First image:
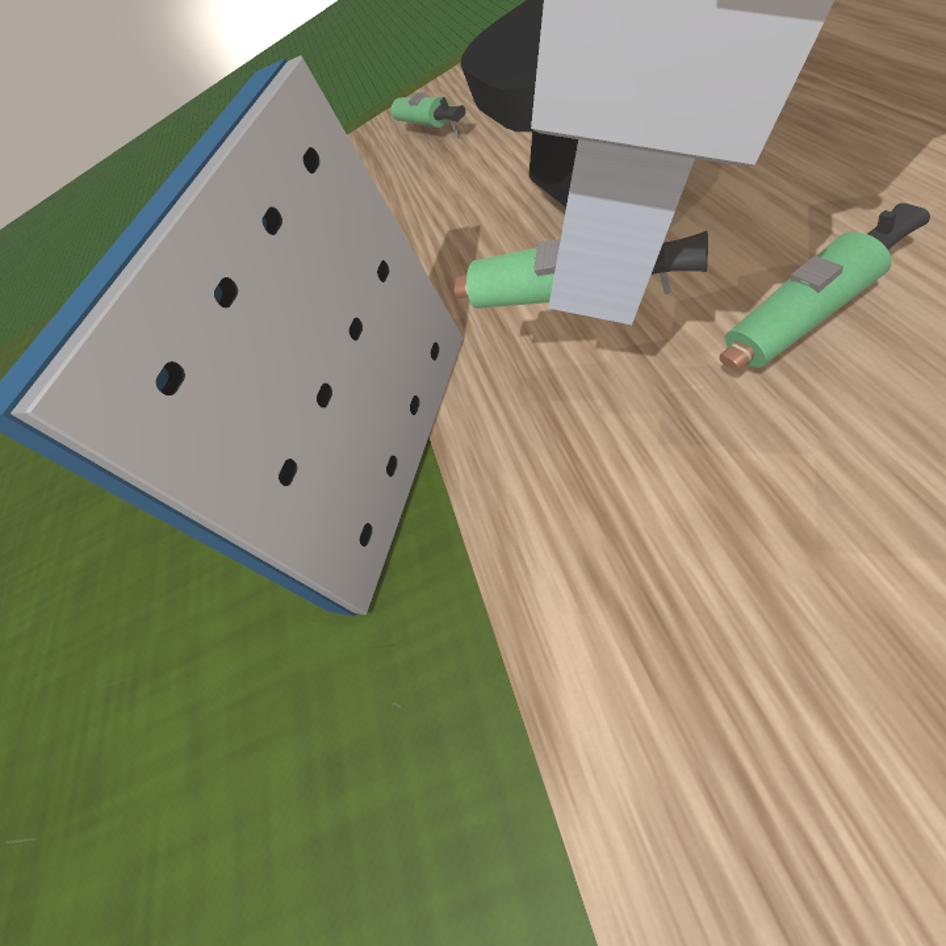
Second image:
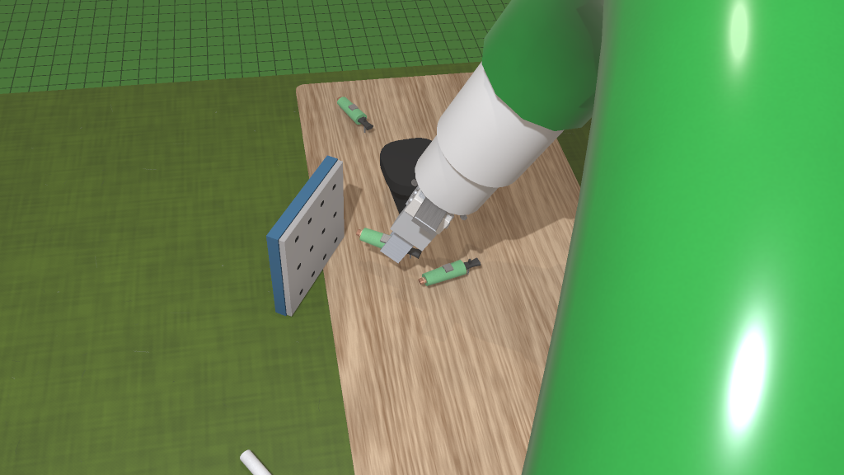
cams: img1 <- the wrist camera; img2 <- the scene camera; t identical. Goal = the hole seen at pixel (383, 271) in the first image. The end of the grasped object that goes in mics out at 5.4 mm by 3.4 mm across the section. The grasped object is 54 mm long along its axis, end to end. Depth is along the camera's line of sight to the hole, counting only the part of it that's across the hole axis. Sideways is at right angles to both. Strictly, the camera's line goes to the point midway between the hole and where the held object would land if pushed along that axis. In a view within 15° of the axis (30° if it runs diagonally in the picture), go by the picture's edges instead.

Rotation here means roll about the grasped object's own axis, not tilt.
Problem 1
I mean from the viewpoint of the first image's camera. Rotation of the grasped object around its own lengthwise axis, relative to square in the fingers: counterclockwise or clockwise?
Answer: Counterclockwise
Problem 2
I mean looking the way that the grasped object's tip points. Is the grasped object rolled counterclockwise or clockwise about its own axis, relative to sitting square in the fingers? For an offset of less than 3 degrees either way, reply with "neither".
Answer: Counterclockwise
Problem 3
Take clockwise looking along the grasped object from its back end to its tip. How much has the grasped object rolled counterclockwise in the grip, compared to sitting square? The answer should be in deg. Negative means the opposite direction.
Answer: +14.5
